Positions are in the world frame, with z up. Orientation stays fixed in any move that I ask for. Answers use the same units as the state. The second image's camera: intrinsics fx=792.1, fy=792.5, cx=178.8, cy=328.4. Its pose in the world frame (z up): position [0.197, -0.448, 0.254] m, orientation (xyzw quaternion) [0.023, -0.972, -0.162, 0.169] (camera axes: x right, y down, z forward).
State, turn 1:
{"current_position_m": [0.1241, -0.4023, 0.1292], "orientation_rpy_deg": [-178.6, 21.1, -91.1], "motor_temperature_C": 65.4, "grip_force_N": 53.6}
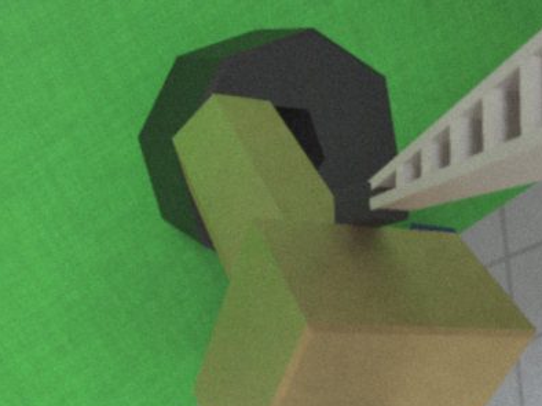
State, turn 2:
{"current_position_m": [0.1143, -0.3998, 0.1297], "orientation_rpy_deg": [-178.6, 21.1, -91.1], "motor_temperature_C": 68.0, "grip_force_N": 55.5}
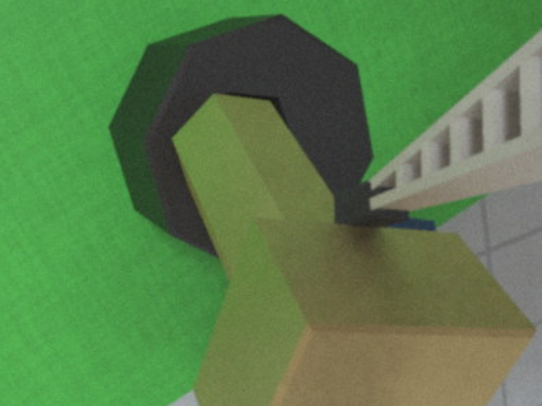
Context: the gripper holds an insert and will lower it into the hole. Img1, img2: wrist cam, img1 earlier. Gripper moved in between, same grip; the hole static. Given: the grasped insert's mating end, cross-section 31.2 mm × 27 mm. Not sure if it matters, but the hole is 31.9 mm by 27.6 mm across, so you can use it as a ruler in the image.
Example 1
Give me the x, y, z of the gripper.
[0.1143, -0.3998, 0.1297]

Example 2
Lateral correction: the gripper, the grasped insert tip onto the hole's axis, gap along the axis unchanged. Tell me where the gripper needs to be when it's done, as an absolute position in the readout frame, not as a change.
[0.1033, -0.3991, 0.1297]

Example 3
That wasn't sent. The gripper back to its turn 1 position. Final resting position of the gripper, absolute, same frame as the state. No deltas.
[0.1241, -0.4023, 0.1292]
